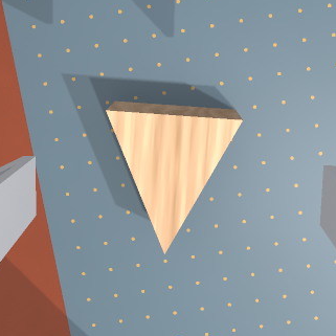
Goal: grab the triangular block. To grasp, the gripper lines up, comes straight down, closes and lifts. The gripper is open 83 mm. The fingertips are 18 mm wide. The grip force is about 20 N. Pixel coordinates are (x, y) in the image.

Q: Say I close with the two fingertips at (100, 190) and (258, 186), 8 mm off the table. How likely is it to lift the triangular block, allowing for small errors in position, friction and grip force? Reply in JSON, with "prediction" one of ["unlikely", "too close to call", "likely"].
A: {"prediction": "too close to call"}
